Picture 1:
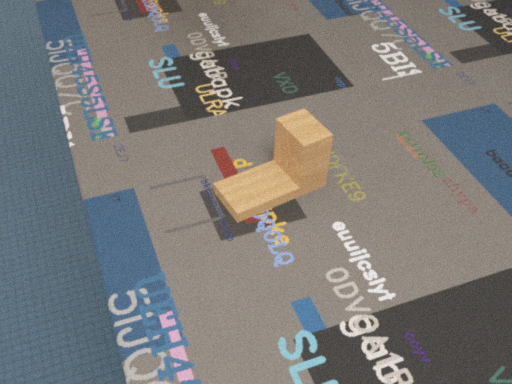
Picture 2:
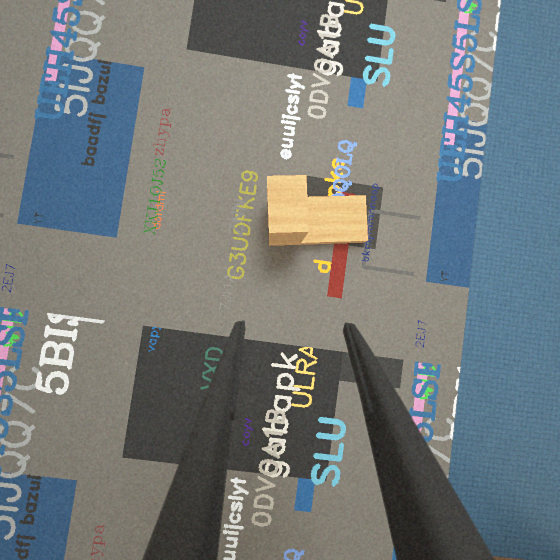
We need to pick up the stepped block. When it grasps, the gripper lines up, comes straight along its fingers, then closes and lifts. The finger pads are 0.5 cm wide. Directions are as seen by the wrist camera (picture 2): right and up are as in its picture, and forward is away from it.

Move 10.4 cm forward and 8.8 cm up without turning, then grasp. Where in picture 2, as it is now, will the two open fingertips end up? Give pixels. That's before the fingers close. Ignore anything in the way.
(262, 188) and (311, 190)

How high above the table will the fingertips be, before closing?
4.3 cm

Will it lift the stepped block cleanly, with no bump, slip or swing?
Yes.

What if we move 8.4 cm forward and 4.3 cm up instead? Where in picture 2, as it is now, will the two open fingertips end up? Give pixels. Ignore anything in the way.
(260, 243) and (315, 245)

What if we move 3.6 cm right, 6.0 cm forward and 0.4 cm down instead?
(317, 314) and (378, 315)
